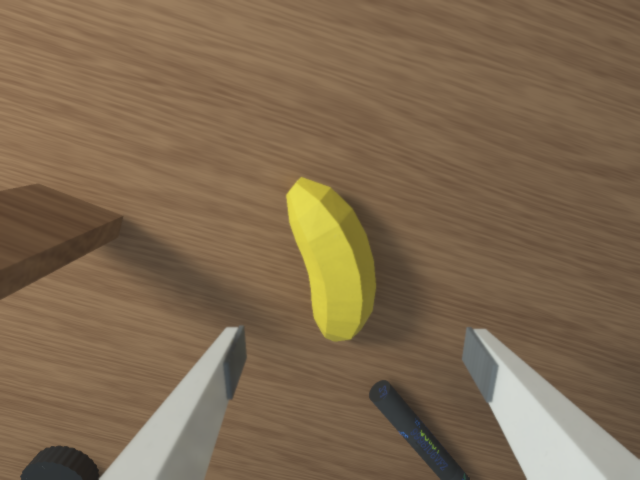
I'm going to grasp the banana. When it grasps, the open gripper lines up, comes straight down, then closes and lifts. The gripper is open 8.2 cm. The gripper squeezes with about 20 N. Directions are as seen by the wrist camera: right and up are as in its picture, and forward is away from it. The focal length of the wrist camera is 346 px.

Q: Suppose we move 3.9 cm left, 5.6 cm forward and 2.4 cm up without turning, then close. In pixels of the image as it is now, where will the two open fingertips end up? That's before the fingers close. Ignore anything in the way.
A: (195, 265) and (346, 266)

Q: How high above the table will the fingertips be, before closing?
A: 1.5 cm

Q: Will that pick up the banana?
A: No.

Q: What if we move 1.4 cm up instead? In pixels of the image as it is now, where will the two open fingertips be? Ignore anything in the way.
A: (245, 305) and (463, 306)

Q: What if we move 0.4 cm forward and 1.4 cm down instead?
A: (247, 374) and (459, 376)

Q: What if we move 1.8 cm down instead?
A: (245, 389) and (463, 392)

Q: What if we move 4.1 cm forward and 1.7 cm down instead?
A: (263, 351) and (429, 353)

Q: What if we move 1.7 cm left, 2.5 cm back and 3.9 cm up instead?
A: (174, 237) and (443, 237)

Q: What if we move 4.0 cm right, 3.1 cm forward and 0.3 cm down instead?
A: (344, 327) and (521, 328)
